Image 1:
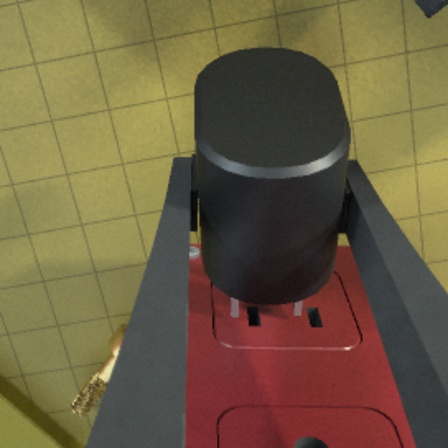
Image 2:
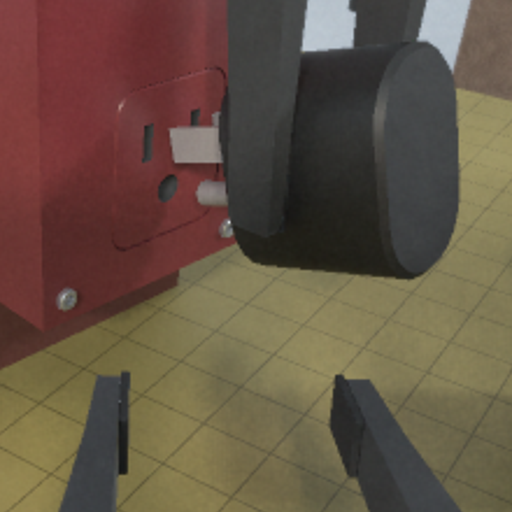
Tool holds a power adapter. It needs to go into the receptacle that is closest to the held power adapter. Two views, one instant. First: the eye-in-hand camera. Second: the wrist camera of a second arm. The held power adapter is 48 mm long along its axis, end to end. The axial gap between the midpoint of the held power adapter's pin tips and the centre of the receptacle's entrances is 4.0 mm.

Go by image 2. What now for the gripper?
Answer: Swing the power adapter's rear end 17° toward the bottom of the picture and 7° away from the viewer, pivoting on its tip. Move the power adapter 1.8 mm toward the bottom of the picture and 3.6 mm toward the viewer. Then push it straight in.
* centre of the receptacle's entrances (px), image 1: [281, 303]
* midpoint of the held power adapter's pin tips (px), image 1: [263, 286]
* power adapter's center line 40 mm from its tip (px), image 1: [267, 138]
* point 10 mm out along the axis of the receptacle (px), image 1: [284, 262]
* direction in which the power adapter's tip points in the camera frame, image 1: [0.05, 0.76, 0.65]
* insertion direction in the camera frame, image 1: [-0.01, 0.93, 0.38]
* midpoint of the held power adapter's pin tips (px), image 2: [198, 163]
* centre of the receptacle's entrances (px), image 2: [169, 160]
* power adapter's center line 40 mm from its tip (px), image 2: [379, 164]
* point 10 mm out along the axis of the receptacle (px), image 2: [207, 177]
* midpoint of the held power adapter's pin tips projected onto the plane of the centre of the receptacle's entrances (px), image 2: [183, 157]
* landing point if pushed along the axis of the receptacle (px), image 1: [262, 302]
